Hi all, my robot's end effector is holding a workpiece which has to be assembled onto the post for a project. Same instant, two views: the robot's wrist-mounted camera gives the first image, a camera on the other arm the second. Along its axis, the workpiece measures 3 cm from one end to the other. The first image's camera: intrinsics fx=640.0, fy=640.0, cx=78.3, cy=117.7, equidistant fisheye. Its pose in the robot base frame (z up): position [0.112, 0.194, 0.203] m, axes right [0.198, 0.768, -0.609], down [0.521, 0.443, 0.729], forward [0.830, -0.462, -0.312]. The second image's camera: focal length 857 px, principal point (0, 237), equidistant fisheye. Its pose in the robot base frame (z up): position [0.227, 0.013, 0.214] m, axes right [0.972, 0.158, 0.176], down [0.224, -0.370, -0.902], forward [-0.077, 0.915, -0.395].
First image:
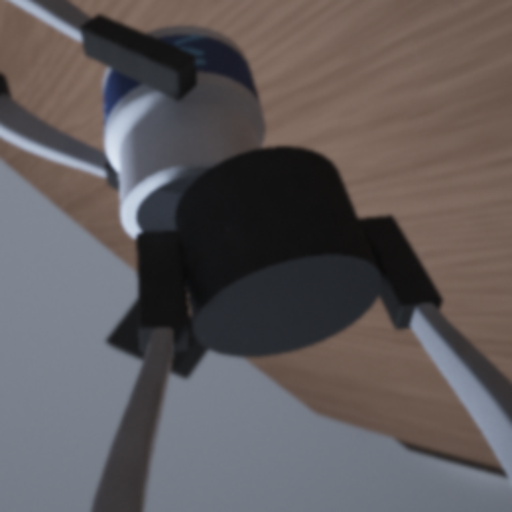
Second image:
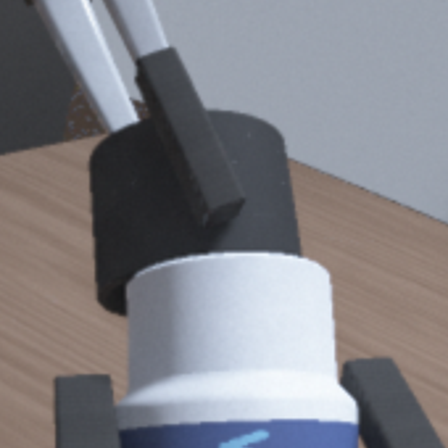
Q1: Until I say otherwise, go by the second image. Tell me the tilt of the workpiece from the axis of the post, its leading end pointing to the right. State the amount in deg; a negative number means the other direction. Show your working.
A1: Leading end at (201, 293)
10 mm back along its center line: (197, 246)
If it were straight, that would be at (199, 245)
The difference has a component of 2.7 px to the left
At about 4.89 px/mm, that's 2.7 / 4.89 = 0.6 mm
Its back end leans asin(0.6 / 10) = 3° that way, so its leading end points to the right
Answer: 3
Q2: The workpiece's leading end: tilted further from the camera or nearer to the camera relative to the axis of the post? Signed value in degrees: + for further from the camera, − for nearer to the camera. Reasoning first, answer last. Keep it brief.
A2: Leading end at (201, 293)
10 mm back along its center line: (197, 246)
If it were straight, that would be at (199, 245)
The difference has a component of 0.7 px further from the camera
At about 1.47 px/mm, that's 0.7 / 1.47 = 0.5 mm
Its back end leans asin(0.5 / 10) = 3° that way, so its leading end points nearer to the camera
Answer: -3
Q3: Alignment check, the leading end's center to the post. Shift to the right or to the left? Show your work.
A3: Leading end at (201, 293), post at (228, 281)
Gap along the axis ≈ 1.6 mm
Pushed straight on, it lands at (201, 301)
Its miss has a component of 27.2 px to the left
Scale that way ≈ 5.21 px/mm
Offset = 27.2 / 5.21 = 5.2 mm
Answer: right
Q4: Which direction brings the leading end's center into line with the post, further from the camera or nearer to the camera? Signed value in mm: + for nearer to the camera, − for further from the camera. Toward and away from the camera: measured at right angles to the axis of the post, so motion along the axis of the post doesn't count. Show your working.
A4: The second image: leading end at (201, 293), post at (228, 281)
The first image: leading end at (259, 206), post at (197, 213)
Let g be the gap along the axis, d the offset away from the second image's camera, and s the offset to the right in the second image
s ≈ -5.2 mm
In the second image it looks -2.1 mm out along the axis: 0.97 g - 0.26 d = -2.1
In the first image it looks 15.4 mm across the axis (right is positive): 0.96 d - 0.26 s = 15.4
Solving: g = 1.8 mm, d = 14.6 mm
Answer: 14.6
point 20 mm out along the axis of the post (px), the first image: (206, 284)
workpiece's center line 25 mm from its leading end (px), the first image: (284, 293)
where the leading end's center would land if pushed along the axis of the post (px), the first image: (258, 201)
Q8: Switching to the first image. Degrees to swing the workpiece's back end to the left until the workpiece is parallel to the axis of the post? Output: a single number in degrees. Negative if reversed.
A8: 3
